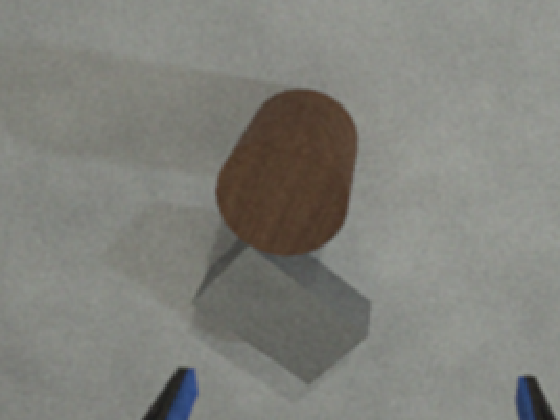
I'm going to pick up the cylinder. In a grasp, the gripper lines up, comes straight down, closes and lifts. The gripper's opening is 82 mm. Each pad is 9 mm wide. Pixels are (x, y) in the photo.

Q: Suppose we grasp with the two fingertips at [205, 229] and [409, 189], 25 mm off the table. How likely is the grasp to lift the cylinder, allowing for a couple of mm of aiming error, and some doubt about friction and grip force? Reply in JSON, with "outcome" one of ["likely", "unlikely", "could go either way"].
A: {"outcome": "could go either way"}
